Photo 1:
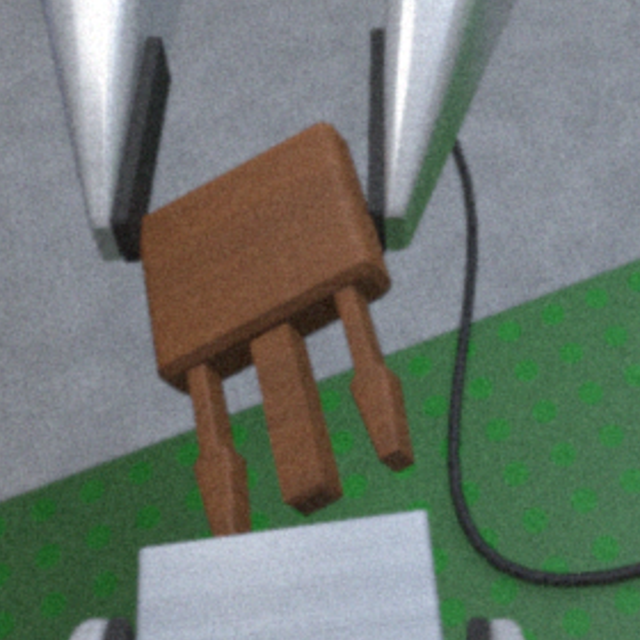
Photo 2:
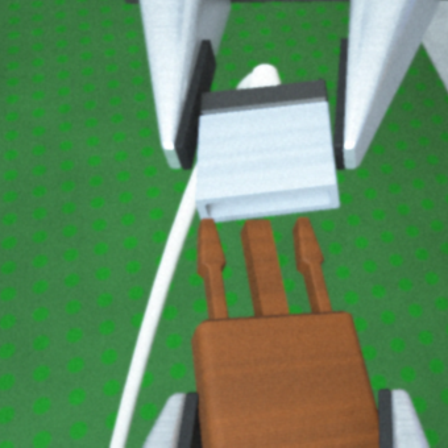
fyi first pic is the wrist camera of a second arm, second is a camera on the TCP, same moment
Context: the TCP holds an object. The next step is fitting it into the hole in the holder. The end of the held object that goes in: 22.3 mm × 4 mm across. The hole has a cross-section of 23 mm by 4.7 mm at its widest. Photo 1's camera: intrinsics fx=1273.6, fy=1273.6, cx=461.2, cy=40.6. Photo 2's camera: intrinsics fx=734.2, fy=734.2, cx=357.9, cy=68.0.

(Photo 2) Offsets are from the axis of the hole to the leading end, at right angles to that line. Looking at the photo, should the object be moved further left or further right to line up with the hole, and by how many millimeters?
Further right, 2.7 mm
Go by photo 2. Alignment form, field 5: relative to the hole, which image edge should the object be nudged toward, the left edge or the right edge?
Right edge
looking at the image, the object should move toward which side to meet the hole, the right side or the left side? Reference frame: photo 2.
the right side
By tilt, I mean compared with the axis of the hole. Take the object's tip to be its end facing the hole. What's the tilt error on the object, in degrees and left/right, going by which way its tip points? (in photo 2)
9° left
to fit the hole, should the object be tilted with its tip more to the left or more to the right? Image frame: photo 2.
right
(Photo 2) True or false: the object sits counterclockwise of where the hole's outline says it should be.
False.
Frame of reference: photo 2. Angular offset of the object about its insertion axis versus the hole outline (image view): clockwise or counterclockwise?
clockwise
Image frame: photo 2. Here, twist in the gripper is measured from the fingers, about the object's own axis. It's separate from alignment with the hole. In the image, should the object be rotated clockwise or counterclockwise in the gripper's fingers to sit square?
counterclockwise
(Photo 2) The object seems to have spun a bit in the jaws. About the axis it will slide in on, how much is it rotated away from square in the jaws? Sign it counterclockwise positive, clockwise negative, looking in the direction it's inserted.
-23°
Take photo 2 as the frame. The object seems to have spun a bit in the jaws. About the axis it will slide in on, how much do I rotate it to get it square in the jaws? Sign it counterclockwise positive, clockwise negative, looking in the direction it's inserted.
23°
